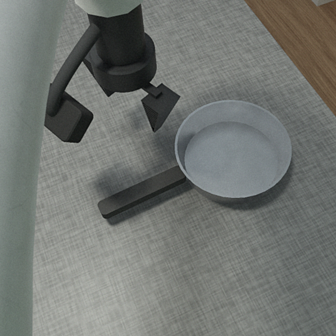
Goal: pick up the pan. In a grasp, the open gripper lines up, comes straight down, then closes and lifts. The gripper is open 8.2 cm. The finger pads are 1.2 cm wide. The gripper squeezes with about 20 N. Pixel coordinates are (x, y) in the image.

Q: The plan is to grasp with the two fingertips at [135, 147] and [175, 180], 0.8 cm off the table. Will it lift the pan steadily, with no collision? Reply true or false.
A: false
